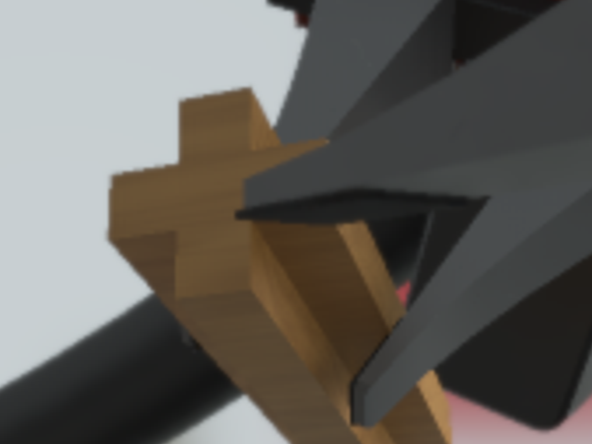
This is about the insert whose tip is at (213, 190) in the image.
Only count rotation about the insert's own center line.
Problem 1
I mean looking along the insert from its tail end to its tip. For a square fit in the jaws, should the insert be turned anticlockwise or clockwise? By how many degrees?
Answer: anticlockwise, 31°
